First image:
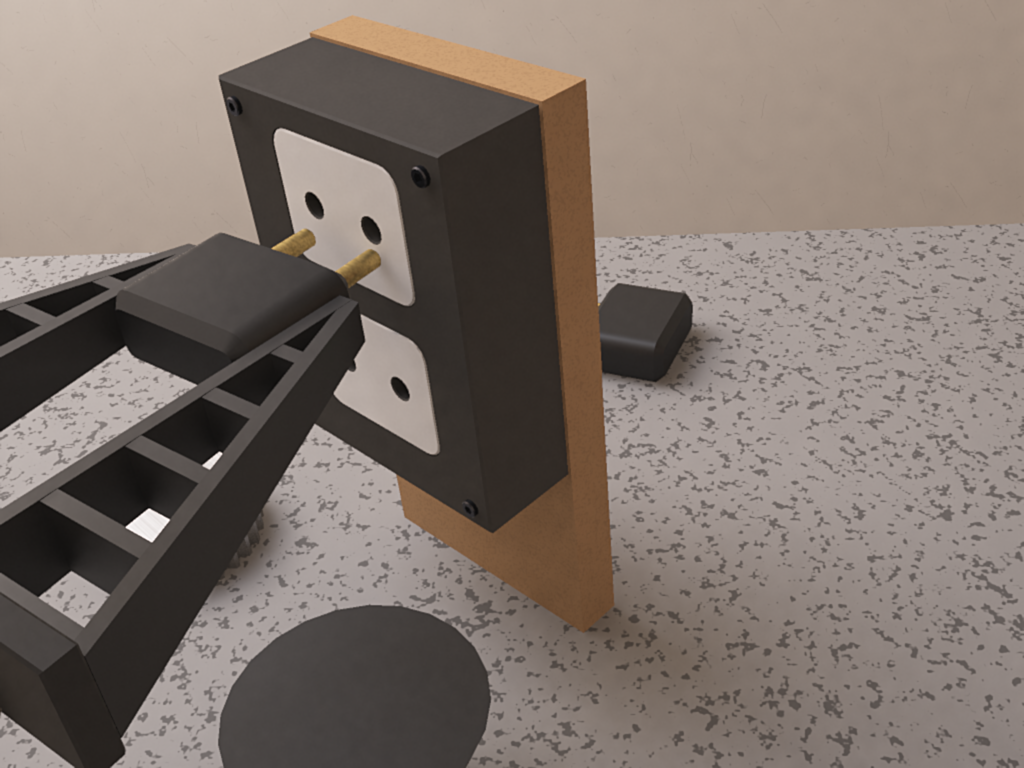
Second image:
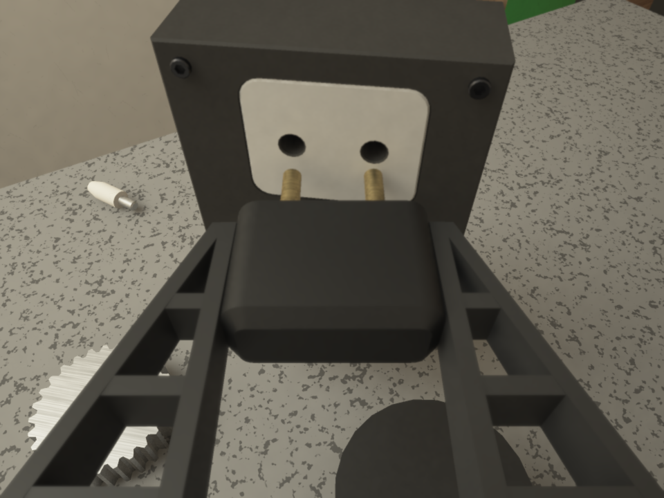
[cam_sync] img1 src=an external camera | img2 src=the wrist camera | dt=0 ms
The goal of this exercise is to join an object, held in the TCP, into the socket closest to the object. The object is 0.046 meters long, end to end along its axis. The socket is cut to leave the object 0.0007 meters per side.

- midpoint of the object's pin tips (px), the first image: (341, 246)
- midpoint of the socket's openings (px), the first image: (342, 217)
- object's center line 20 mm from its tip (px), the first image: (275, 290)
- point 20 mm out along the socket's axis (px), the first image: (266, 257)
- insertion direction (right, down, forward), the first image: [0.69, -0.48, 0.54]
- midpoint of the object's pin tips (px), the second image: (332, 174)
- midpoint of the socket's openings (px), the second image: (332, 149)
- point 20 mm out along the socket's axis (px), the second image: (319, 210)
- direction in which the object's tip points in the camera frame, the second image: [0.00, -0.75, 0.66]
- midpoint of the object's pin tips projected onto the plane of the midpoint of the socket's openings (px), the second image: (333, 169)
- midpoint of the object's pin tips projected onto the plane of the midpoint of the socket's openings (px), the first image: (347, 243)
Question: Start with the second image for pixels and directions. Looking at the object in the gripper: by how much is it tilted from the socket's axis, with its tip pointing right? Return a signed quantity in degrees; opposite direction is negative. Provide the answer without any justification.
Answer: -7.6
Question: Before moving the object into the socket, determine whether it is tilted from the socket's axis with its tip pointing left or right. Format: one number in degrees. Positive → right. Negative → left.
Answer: -7.6
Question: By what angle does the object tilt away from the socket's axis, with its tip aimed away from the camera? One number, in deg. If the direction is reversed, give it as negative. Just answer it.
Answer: 1.6
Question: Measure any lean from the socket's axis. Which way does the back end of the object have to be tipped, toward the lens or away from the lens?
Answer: Away from the lens
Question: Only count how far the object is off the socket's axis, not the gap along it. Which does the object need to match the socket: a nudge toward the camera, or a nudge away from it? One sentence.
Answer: It needs a nudge toward the camera.
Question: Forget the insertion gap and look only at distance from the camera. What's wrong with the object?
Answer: Too far from the camera.
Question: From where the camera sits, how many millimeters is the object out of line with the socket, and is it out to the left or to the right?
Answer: 1.2 mm, to the right
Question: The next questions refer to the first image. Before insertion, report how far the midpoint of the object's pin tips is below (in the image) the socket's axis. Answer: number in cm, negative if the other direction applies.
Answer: 0.53
